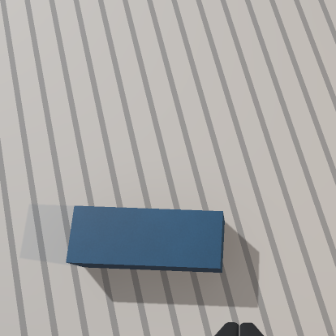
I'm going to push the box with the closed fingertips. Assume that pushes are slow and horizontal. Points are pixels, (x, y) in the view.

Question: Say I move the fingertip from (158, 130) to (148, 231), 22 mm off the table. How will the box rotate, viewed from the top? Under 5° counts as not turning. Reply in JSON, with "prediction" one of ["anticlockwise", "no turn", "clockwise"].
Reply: {"prediction": "no turn"}
